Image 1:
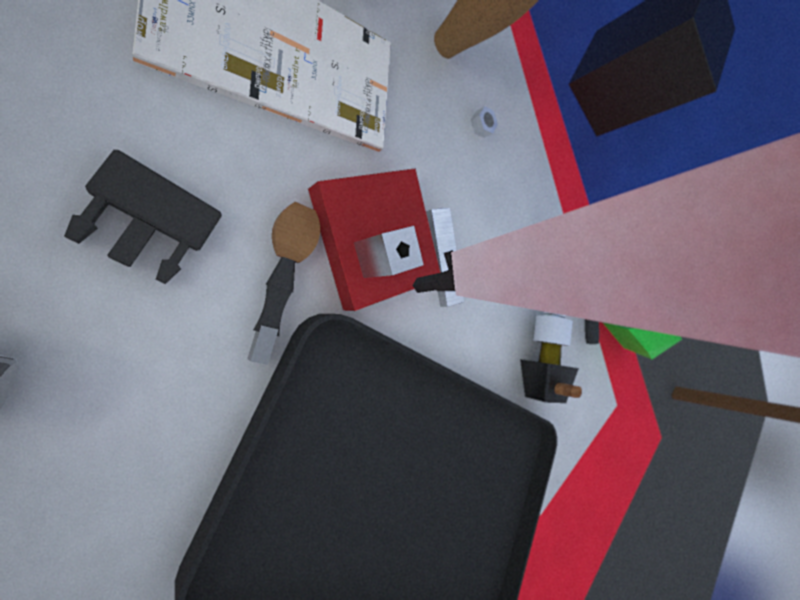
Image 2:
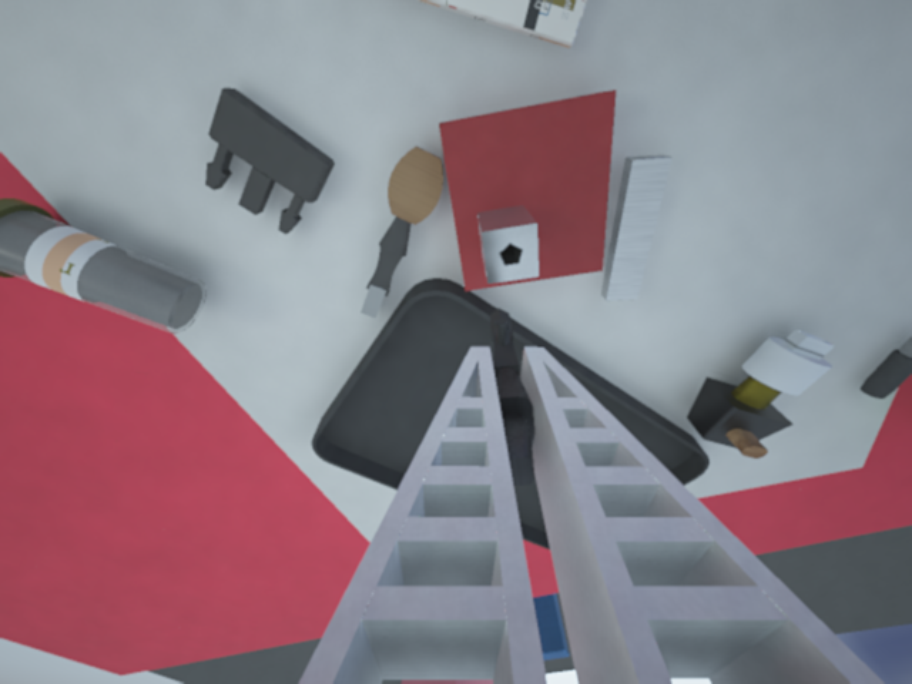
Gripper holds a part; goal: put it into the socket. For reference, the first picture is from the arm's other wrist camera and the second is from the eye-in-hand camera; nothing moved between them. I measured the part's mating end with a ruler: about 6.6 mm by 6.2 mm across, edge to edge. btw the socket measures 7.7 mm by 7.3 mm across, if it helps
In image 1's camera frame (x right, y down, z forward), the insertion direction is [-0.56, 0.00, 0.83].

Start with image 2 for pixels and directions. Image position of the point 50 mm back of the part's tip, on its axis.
(512,417)
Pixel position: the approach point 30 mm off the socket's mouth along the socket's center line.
(526,292)
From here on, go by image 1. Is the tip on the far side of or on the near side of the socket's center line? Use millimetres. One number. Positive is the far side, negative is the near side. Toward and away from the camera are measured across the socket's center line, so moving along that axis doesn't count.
-4.6
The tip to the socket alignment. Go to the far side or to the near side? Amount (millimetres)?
Far side, 4.6 mm
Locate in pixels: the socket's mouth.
(403,250)
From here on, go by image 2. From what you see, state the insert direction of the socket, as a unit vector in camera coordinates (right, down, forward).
[0.00, -0.55, 0.84]
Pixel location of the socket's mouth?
(511,255)
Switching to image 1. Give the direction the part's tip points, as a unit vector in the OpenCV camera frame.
[-0.50, 0.06, 0.87]
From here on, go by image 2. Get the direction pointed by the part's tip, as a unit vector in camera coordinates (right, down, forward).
[0.06, -0.49, 0.87]
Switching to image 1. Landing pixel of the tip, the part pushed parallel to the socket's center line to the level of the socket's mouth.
(400,286)
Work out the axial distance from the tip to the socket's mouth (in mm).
14.0 mm
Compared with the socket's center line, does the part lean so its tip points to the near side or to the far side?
Far side
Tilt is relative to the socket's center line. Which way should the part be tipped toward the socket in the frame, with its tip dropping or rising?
rising
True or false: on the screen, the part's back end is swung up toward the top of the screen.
True
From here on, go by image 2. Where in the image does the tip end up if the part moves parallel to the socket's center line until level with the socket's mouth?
(495,298)
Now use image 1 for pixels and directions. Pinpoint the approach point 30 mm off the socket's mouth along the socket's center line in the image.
(447,240)
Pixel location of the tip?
(418,285)
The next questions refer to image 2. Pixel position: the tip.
(499,316)
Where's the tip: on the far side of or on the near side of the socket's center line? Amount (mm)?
Far side, 14.0 mm
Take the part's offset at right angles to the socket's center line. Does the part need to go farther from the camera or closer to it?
Closer to the camera, by 14.0 mm.
